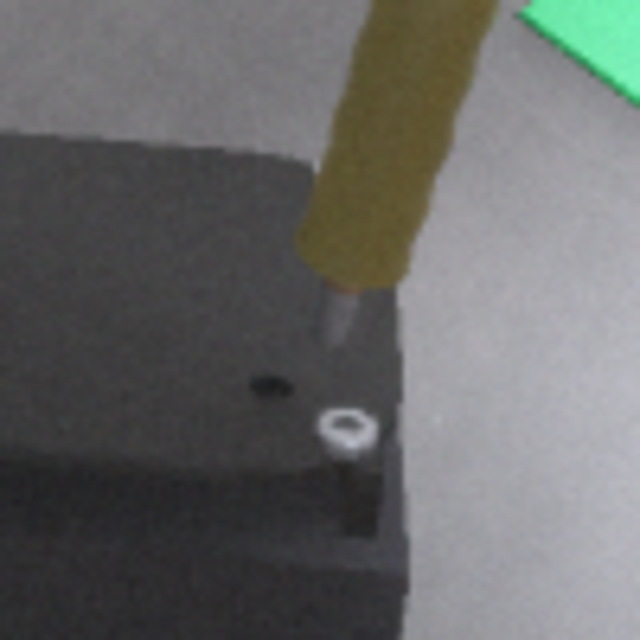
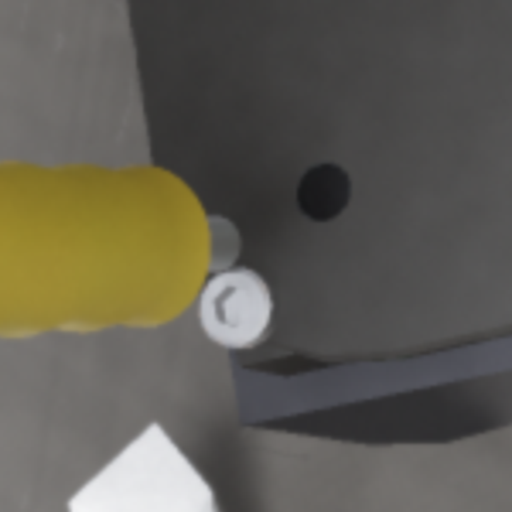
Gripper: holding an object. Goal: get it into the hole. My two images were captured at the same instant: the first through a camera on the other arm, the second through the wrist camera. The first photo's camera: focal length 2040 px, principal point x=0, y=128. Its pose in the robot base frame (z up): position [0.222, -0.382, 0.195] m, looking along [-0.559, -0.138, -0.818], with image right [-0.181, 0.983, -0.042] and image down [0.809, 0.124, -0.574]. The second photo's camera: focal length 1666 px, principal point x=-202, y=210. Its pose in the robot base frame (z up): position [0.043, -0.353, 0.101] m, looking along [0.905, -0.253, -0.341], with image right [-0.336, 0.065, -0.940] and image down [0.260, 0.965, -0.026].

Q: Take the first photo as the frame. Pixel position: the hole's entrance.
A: x=271, y=386
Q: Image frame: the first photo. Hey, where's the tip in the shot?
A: x=326, y=333
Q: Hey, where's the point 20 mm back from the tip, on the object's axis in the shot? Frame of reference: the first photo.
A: x=387, y=144
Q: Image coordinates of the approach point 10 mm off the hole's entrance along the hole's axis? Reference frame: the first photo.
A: x=280, y=293
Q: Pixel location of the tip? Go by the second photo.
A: x=217, y=243
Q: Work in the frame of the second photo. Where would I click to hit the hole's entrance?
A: x=322, y=191
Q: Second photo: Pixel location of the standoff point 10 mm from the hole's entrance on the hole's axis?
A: x=250, y=163
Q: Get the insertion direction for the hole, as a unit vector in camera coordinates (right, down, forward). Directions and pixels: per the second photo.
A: [0.68, 0.17, 0.71]
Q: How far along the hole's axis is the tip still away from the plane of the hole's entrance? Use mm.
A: 8.7 mm
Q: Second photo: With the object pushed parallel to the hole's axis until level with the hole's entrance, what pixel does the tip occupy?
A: x=281, y=263
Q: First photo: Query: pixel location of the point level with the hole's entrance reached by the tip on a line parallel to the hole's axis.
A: x=316, y=415
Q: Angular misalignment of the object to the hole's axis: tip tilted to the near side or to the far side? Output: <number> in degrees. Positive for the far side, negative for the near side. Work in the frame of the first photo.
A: 4
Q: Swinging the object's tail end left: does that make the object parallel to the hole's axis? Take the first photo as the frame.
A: yes
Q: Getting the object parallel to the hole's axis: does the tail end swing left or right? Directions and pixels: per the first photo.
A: left
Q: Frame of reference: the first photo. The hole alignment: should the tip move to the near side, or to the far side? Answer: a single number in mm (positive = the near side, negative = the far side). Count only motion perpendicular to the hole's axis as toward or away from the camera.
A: -3.6
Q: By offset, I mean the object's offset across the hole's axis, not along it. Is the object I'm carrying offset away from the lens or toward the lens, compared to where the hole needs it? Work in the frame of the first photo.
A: It's offset toward the lens.
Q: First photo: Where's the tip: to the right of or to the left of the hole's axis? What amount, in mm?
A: 4.3 mm right
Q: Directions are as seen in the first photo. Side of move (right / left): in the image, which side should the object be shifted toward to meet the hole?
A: Left
